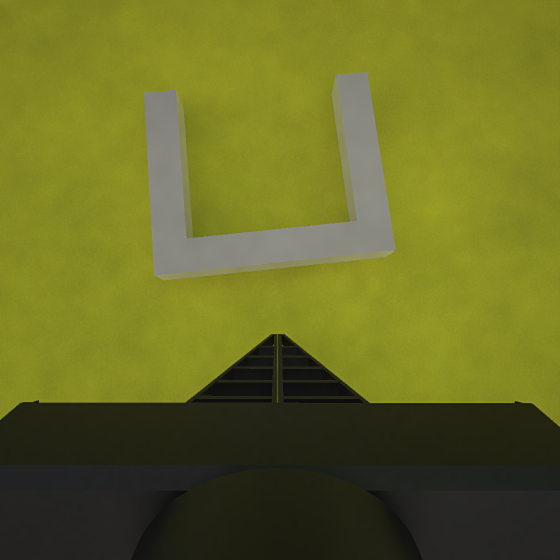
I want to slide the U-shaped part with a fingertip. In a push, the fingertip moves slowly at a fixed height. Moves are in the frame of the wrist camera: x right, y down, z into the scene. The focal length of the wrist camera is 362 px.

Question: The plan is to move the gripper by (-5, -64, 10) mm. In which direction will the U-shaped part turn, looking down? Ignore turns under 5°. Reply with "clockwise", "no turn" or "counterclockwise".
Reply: no turn

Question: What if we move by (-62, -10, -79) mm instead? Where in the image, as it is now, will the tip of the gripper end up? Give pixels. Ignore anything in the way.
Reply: (28, 351)

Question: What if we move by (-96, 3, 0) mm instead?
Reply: (73, 344)
